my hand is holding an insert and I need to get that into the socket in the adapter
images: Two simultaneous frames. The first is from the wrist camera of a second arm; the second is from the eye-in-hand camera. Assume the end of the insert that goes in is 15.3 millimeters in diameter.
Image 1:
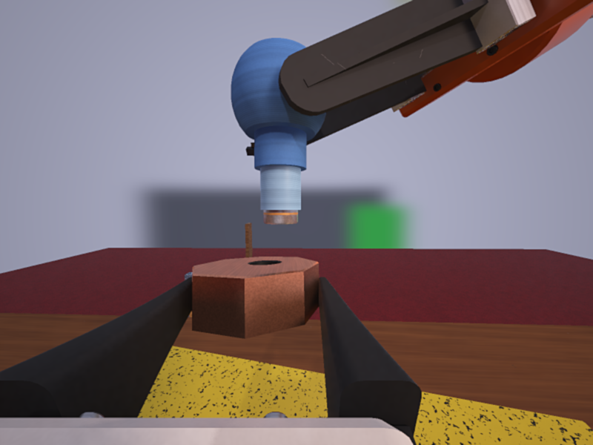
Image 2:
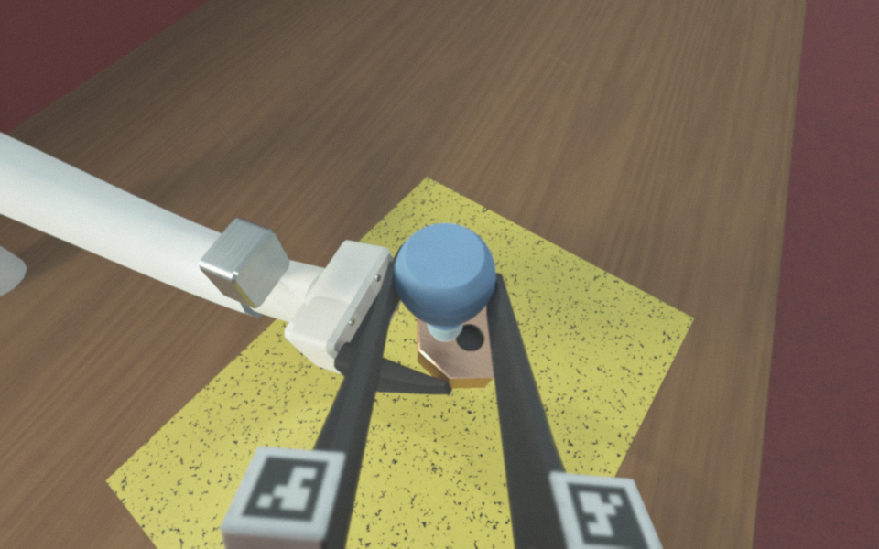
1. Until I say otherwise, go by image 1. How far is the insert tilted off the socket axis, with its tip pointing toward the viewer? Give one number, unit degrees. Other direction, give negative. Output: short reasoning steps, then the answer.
If it were straight, the insert would be seen about 92° from end-on
It's seen about 86° from end-on
Its back end leans 92 - 86 = 6° toward the viewer, so its tip points away from the viewer
Answer: -6
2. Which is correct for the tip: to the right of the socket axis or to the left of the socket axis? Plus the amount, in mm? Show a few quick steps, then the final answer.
Tip at (280, 223), socket at (265, 262)
Gap along the axis ≈ 19.1 mm
Pushed straight in, it lands at (281, 266)
Its miss has a component of 16.4 px to the right
Scale that way ≈ 2.15 px/mm
Offset = 16.4 / 2.15 = 7.6 mm
Answer: 7.6 mm right
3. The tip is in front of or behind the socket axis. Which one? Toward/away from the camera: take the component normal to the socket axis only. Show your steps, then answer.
Image 1: tip at (280, 223), socket at (265, 262)
Image 2: tip at (445, 328), socket at (470, 337)
Let g be the gap along the axis, d the offset away from image 1's camera, and s the offset to the right in image 1
s ≈ 7.6 mm
In image 1 it looks 16.9 mm out along the axis: 0.99 g + 0.14 d = 16.9
In image 2 it looks -13.6 mm across the axis (right is positive): 0.99 d + 0.12 s = -13.6
Solving: g = 19.1 mm, d = -14.7 mm
Answer: in front
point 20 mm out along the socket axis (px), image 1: (264, 222)
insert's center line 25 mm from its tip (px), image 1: (280, 166)
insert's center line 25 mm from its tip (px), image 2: (445, 307)
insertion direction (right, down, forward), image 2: [-0.09, 0.50, 0.86]
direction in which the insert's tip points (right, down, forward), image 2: [0.01, 0.52, 0.85]
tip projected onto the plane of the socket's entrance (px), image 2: (441, 342)
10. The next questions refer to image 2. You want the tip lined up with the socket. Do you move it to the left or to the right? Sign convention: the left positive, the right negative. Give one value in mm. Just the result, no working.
-14.3
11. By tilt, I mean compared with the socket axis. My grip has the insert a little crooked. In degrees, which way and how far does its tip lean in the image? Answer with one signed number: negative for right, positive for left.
-6°
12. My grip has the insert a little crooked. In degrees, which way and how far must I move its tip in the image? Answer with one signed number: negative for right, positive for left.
6°
